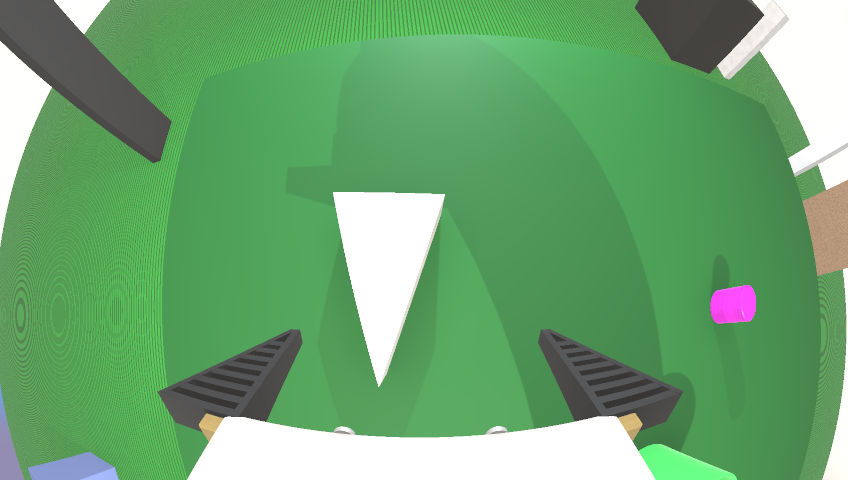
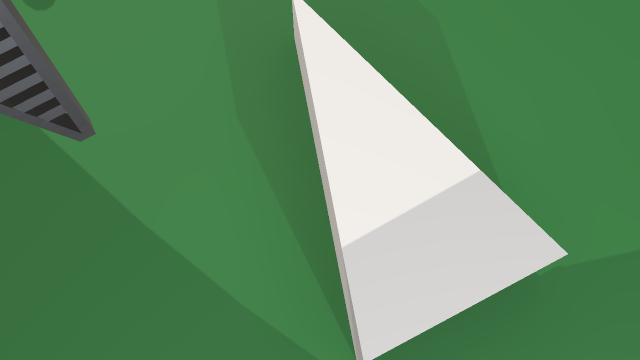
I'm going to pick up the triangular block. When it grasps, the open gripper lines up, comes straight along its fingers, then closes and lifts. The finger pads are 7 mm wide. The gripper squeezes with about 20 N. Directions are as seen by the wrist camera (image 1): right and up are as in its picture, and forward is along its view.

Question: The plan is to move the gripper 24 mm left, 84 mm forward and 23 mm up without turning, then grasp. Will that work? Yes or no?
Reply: Yes

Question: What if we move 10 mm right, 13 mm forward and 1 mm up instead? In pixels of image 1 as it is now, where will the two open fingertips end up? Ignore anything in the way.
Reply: [331, 328] and [548, 325]

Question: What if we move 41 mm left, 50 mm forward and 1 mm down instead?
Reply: [271, 308] and [438, 314]

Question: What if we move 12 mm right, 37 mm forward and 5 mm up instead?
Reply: [348, 308] and [536, 306]

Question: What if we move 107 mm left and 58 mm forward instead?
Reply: [201, 297] and [329, 307]

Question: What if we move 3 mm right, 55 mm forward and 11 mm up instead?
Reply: [339, 290] and [511, 290]

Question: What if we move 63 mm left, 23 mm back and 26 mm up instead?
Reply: [155, 273] and [379, 285]

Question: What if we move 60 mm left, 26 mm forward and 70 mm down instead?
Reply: [243, 418] and [404, 439]

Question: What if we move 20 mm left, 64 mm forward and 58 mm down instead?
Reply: [317, 386] and [468, 390]
